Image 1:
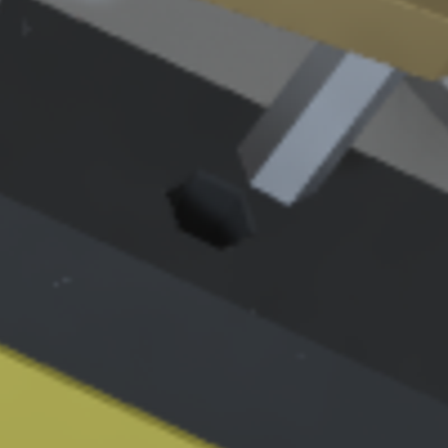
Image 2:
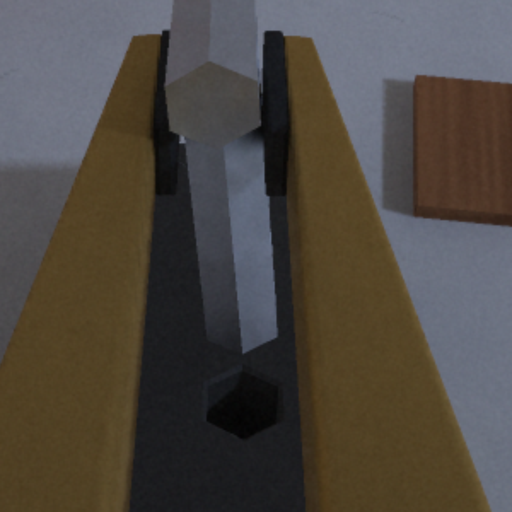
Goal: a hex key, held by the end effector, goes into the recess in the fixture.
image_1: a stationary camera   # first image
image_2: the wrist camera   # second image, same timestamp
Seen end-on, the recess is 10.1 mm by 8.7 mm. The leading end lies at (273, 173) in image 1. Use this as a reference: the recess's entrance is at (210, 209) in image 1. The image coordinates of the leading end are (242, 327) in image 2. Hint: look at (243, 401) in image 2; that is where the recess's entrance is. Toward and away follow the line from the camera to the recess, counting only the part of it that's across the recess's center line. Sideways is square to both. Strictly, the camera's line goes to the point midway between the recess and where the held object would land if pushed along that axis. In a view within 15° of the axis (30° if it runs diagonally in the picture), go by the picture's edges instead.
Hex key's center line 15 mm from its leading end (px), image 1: (341, 84)
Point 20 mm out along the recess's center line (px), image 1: (285, 97)
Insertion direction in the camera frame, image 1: [-0.28, 0.66, 0.70]
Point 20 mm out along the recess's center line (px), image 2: (246, 283)
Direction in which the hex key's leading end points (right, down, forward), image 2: [0.07, 0.87, 0.50]
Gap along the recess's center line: 8.9 mm
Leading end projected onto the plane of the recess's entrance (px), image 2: (241, 377)
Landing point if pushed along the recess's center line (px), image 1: (240, 222)
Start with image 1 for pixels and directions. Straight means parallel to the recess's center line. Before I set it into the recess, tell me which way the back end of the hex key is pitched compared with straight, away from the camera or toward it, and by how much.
Away from the camera by 5°
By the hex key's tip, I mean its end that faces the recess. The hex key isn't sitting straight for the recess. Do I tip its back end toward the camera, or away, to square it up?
Toward
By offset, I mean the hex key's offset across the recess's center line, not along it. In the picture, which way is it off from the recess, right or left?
right
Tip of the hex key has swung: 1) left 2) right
1
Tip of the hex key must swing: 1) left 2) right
2
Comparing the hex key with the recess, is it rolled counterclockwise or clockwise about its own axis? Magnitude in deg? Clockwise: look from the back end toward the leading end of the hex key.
Clockwise, 1°
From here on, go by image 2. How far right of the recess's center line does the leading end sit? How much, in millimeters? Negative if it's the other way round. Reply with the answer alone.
-0.3
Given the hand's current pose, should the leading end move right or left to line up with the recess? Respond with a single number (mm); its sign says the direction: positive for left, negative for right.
-0.3
